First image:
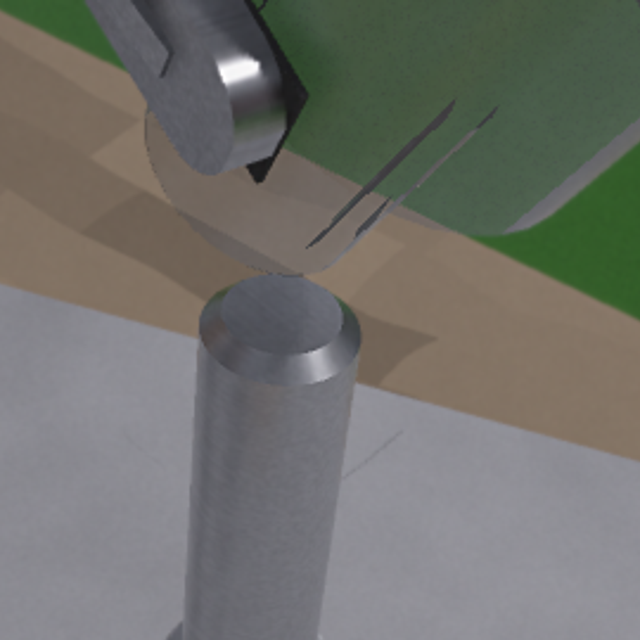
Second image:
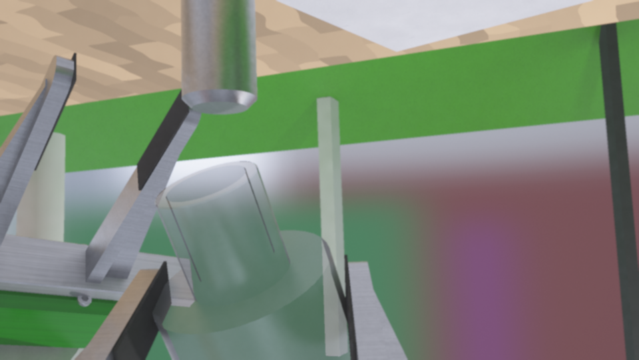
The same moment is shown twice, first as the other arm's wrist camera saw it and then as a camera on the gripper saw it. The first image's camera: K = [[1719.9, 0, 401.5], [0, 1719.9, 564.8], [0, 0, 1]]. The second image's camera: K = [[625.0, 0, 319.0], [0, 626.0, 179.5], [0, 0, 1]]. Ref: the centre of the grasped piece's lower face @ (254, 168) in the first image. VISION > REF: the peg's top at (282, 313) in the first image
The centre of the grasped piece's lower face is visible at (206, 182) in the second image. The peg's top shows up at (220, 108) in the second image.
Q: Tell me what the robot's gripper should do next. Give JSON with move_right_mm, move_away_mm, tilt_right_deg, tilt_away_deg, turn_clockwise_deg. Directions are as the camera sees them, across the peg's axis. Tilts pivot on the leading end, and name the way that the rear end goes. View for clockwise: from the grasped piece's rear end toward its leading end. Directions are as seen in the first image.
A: {"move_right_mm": 3.7, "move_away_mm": -0.5, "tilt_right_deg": -27, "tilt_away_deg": 13, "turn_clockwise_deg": 0}
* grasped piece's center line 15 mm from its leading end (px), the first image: (347, 68)
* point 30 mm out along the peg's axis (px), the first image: (310, 32)
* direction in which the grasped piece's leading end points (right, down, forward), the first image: [-0.57, 0.37, 0.73]
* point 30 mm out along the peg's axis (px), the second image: (222, 254)
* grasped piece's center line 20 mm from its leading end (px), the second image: (238, 267)
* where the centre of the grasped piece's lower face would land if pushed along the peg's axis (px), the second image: (205, 105)
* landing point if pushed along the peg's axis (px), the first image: (243, 305)
